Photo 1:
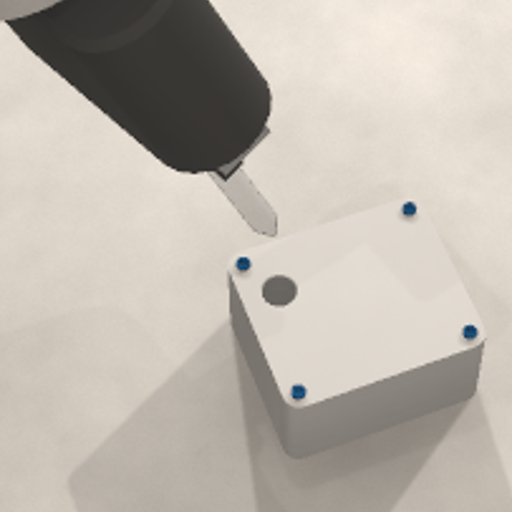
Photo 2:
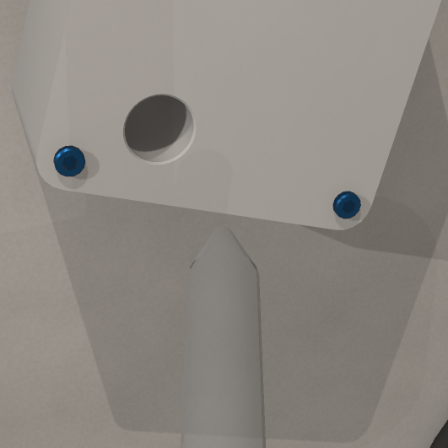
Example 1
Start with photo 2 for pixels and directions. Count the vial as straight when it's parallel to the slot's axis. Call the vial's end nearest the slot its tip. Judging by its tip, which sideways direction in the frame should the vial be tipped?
Left
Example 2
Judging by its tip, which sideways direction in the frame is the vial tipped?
Right
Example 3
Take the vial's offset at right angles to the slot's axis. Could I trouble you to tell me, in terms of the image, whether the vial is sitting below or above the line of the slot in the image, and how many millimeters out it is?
Below, 1.5 mm
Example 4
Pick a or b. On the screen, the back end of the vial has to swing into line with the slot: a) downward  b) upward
b
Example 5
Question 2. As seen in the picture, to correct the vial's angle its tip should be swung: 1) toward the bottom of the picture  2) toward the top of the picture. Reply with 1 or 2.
1
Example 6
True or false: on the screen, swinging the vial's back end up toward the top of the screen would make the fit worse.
False
